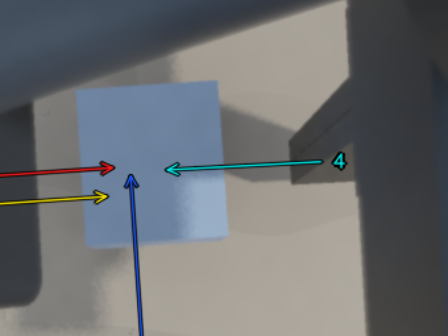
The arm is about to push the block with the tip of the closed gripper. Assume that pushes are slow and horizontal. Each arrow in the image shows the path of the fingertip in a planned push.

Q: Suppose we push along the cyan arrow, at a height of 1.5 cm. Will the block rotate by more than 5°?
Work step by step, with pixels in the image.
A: The push goes from (321, 161) to (167, 169).
In the image, it goes mostly left.
The center of mass is at (152, 170).
The push's line passes through the center of mass.
Pushing left, through the center of mass, slides it with almost no turn.
Answer: No.
